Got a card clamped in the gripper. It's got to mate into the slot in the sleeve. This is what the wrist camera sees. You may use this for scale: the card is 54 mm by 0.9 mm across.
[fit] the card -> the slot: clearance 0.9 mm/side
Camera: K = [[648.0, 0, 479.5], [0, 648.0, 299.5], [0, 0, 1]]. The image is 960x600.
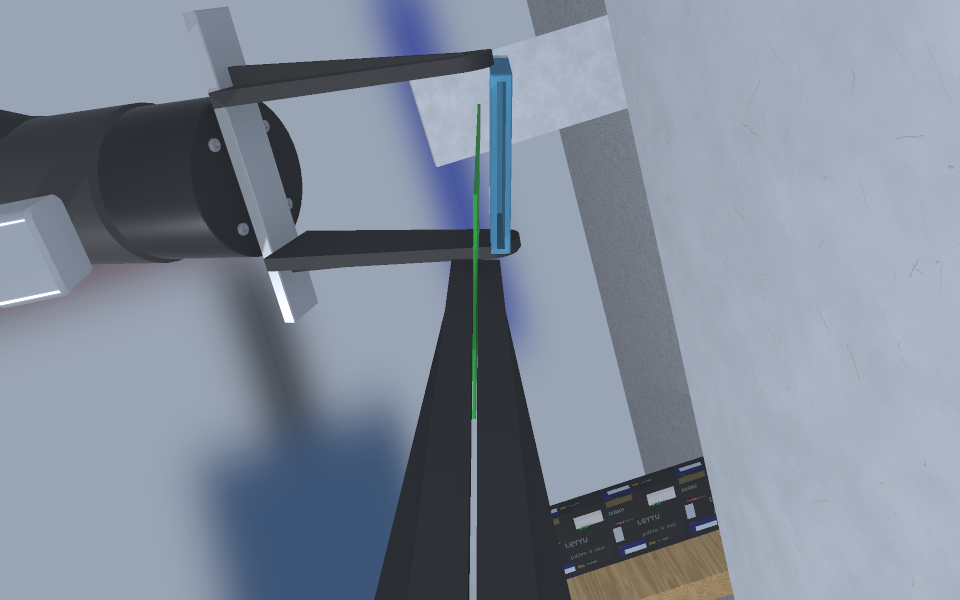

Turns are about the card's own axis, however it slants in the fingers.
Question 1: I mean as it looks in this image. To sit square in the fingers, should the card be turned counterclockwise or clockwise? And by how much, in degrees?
0°
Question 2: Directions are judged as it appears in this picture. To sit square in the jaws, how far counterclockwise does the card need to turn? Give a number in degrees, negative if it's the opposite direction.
0
